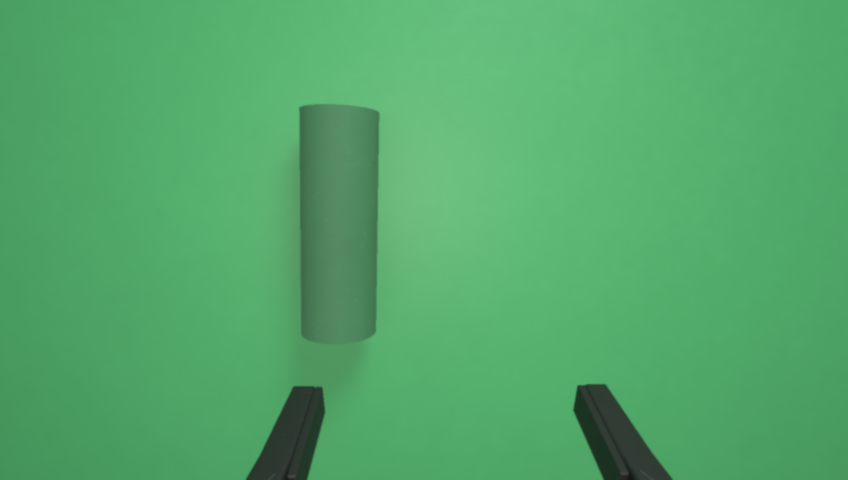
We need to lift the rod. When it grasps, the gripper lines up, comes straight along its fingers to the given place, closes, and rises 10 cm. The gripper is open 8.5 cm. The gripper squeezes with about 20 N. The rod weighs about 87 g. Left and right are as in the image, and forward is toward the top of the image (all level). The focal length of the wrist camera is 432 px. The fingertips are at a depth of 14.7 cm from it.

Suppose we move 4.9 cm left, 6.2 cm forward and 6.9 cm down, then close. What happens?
It's held firmly, and lifts cleanly.
